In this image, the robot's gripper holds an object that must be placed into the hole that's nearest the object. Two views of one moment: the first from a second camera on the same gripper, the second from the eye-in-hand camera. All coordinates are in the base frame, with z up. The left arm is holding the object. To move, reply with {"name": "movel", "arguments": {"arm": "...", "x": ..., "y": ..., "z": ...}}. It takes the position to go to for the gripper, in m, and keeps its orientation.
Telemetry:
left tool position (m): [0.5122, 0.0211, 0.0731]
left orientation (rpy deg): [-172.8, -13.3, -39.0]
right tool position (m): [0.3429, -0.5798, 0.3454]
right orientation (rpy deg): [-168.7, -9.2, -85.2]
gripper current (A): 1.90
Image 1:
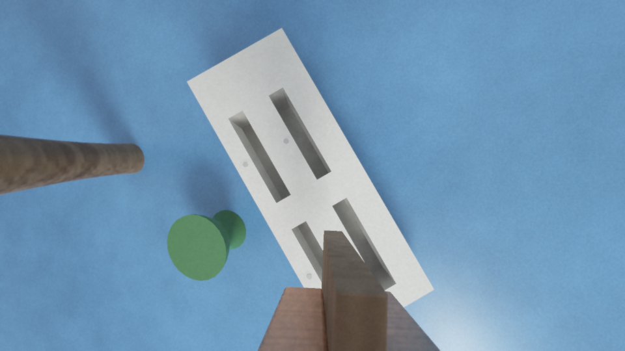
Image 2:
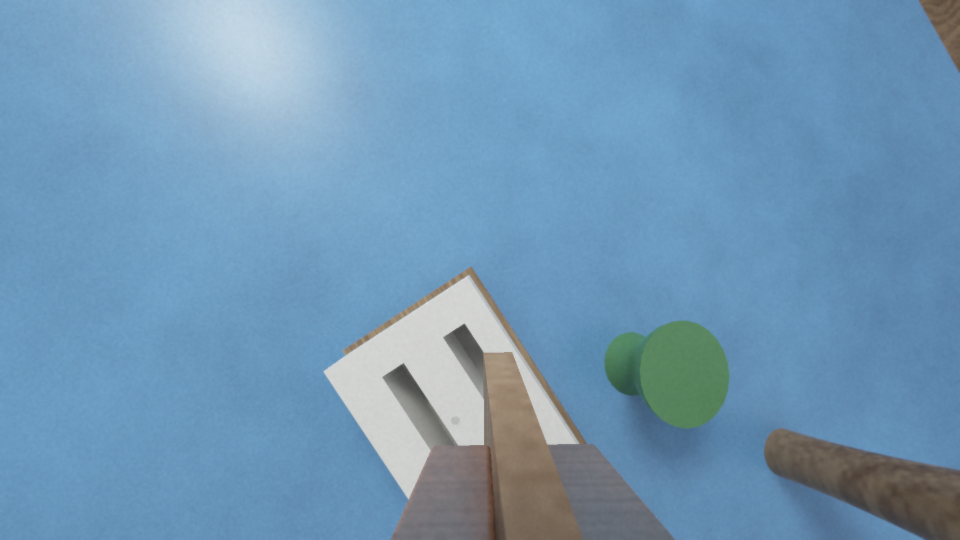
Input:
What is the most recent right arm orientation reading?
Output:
[-168.7, -9.2, -85.2]
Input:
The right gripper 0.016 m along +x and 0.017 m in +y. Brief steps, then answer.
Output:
Now at [0.3429, -0.5798, 0.3454]
Move by [0.0160, 0.0170, 0.0000]
x: 0.3429 + 0.0160 = 0.3589
y: -0.5798 + 0.0170 = -0.5628
z: 0.3454 + 0.0000 = 0.3454
=> {"name": "movel", "arguments": {"arm": "right", "x": 0.3589, "y": -0.5628, "z": 0.3454}}
